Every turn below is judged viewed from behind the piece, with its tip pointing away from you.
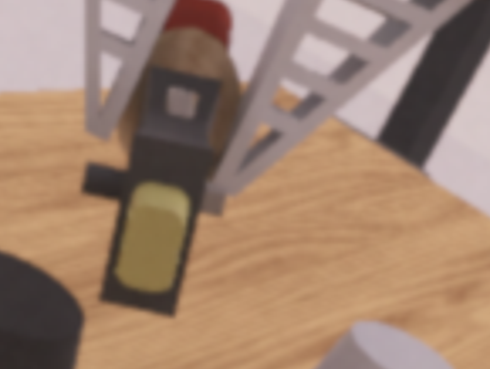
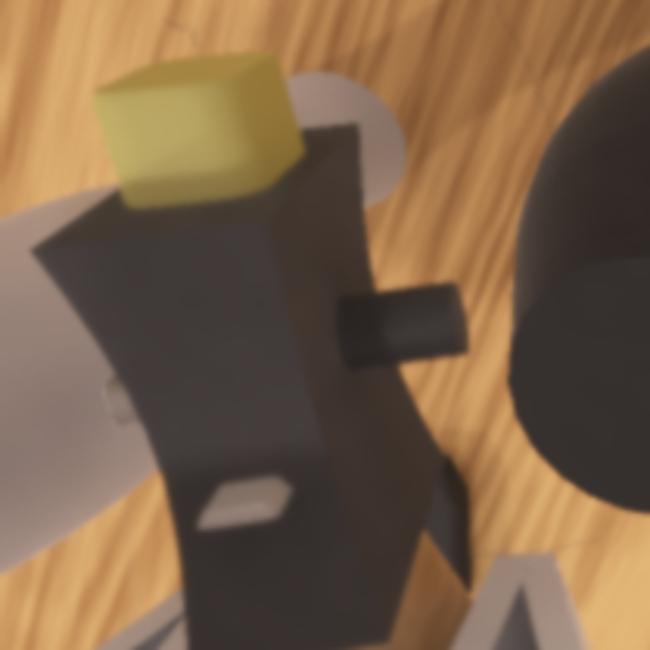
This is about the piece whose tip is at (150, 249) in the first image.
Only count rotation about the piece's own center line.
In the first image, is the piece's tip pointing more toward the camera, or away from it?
Toward
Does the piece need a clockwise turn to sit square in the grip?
No
